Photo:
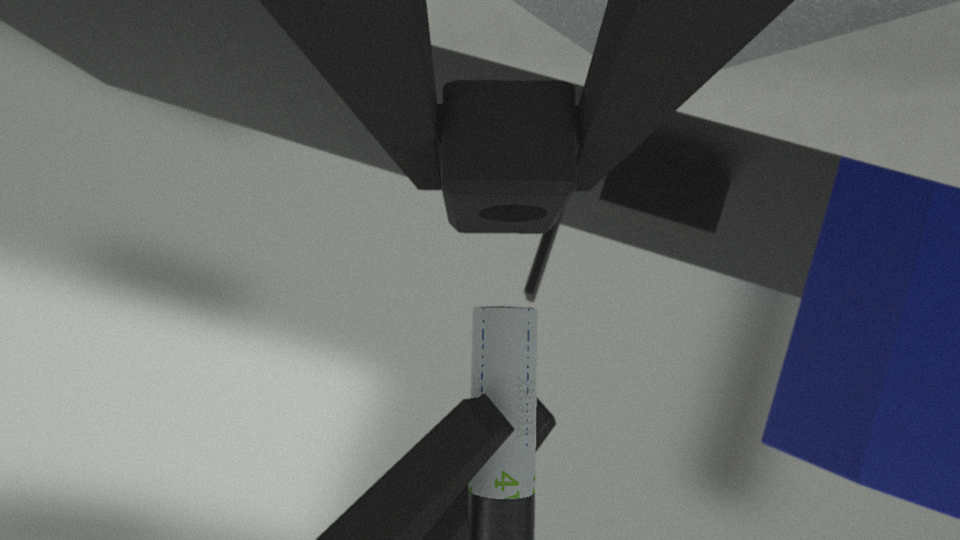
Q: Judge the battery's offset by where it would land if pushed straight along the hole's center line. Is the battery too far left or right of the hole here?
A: left
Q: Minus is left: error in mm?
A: -1.8 mm
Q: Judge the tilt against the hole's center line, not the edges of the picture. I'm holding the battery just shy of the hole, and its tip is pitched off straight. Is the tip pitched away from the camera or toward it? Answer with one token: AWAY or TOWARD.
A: TOWARD
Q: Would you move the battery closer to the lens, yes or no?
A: Yes
